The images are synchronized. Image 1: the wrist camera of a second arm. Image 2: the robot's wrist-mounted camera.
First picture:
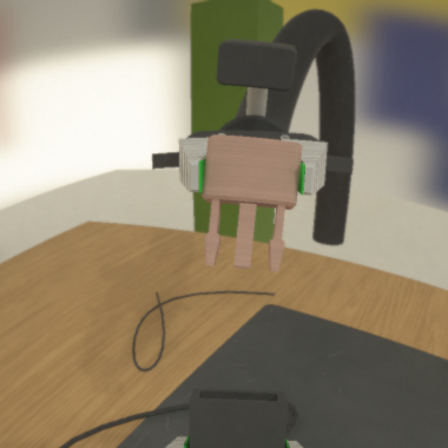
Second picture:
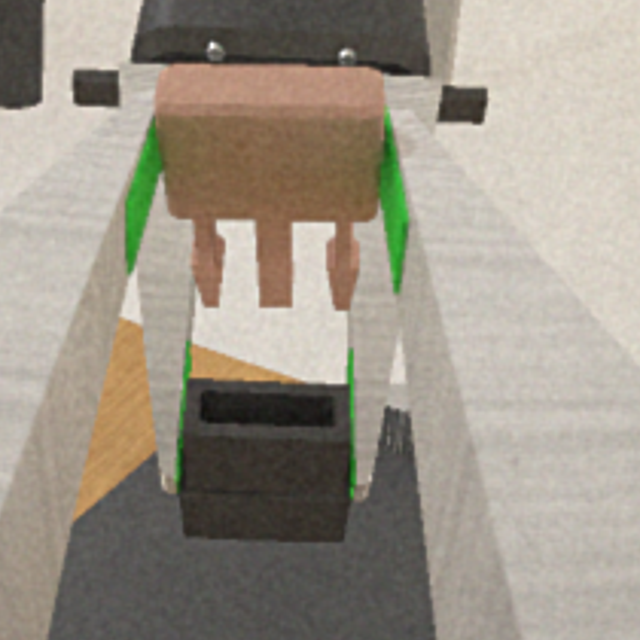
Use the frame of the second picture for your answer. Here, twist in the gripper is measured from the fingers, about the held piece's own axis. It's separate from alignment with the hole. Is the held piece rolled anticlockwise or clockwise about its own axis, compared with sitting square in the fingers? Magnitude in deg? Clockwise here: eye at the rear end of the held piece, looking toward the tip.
0.0 degrees
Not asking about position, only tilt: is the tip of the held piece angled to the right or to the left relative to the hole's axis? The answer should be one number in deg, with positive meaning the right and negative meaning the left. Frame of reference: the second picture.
3.0
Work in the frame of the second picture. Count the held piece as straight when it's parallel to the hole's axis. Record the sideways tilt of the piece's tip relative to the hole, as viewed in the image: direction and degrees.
Right, 3.0°
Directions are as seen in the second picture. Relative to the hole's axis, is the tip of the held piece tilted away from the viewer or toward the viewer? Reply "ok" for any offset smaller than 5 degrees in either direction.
ok
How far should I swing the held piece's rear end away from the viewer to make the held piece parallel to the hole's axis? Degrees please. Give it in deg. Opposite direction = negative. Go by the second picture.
0.4
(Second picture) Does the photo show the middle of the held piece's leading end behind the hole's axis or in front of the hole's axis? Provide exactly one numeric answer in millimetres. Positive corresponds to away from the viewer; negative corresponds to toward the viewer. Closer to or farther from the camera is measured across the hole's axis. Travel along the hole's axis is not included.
-3.9
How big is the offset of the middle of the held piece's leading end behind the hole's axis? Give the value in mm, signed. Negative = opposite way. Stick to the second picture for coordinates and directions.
-3.9
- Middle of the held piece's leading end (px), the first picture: [242, 268]
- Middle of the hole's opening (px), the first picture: [239, 395]
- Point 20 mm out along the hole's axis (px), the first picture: [241, 332]
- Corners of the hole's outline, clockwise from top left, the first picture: [200, 390], [277, 393], [279, 401], [198, 397]
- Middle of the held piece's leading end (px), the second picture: [276, 293]
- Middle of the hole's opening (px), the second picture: [267, 409]
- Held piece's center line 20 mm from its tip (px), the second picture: [273, 201]
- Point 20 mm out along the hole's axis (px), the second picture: [269, 345]
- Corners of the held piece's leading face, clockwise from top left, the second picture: [206, 275], [349, 278], [349, 311], [202, 307]
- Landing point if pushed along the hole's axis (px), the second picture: [271, 427]
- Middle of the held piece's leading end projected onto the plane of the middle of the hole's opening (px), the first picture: [236, 391]
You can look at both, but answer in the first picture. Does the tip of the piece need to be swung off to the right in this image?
Yes.
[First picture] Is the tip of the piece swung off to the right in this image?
No.
